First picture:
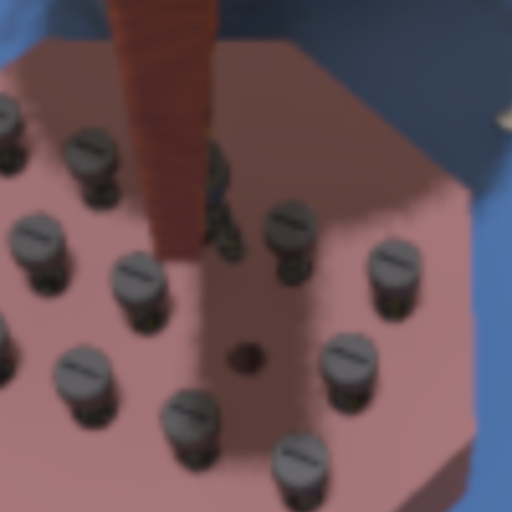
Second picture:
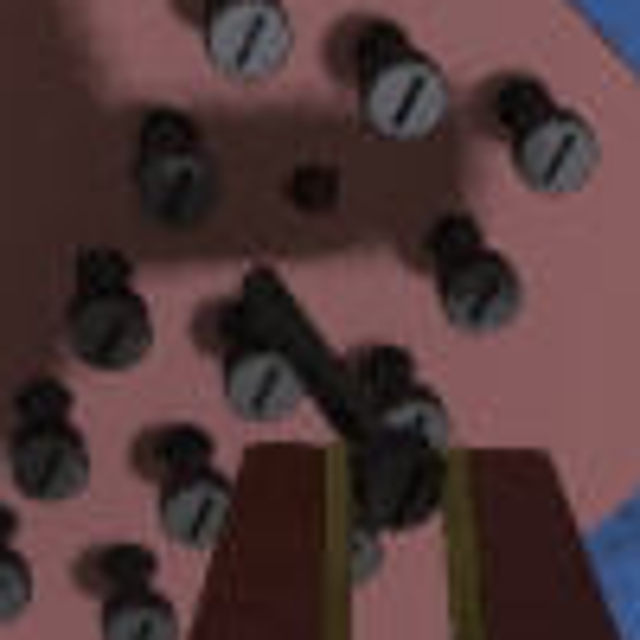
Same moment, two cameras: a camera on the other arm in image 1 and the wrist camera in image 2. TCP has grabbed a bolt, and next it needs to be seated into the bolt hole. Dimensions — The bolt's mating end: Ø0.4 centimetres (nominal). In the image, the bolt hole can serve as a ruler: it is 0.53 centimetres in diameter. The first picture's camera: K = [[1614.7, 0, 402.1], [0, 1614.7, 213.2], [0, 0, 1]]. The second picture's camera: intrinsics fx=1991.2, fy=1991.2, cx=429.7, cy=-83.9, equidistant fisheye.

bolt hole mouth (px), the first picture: (247, 357)
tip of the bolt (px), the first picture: (233, 251)
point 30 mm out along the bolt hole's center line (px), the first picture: (232, 248)
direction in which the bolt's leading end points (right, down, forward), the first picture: [0.04, 0.32, 0.95]
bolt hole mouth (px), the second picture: (313, 191)
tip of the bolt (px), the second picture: (258, 284)
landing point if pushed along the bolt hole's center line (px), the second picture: (236, 205)
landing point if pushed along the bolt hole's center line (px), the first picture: (241, 309)
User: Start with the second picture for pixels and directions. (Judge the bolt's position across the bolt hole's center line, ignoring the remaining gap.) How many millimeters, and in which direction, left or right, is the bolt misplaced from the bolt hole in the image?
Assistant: 7 mm, left
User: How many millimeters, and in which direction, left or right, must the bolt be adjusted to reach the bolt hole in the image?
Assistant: 7 mm, right
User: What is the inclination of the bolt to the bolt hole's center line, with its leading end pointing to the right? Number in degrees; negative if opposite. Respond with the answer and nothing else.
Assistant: -11
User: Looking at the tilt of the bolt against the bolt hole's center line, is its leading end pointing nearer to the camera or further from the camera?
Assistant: nearer
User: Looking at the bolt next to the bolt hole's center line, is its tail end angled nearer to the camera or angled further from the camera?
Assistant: further
